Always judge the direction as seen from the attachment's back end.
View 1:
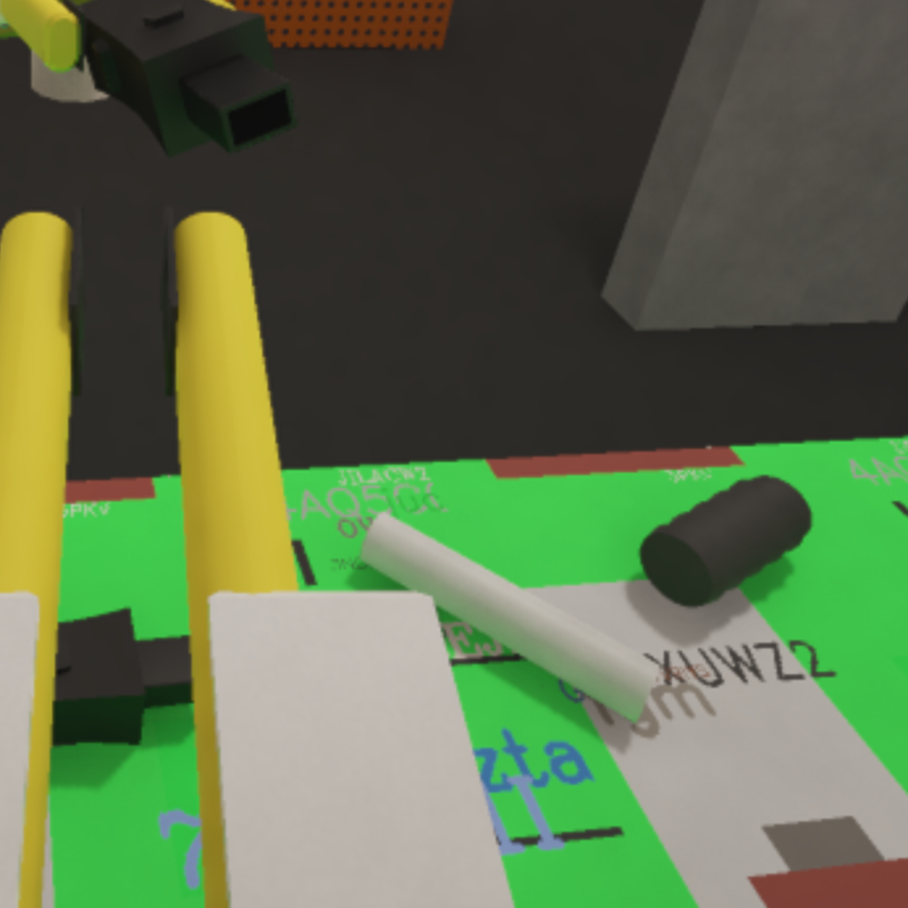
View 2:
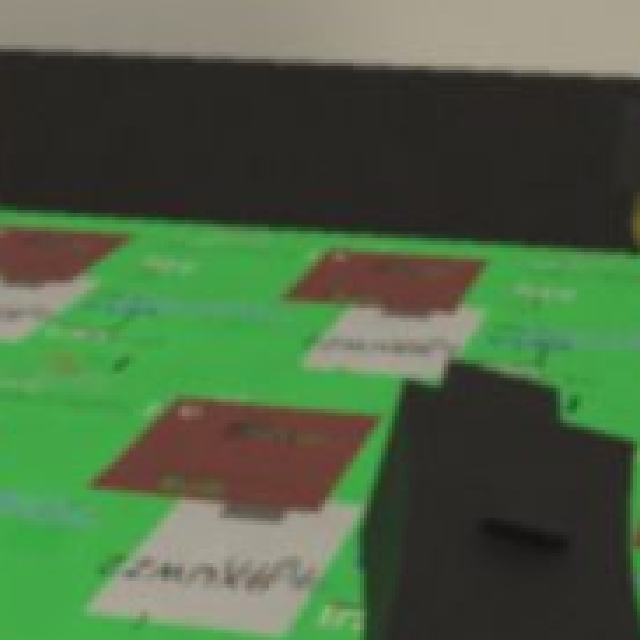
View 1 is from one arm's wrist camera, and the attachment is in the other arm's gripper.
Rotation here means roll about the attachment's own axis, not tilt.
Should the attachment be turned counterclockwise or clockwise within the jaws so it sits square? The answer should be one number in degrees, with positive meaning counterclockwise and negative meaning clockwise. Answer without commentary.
17
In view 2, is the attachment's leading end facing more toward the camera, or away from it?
away
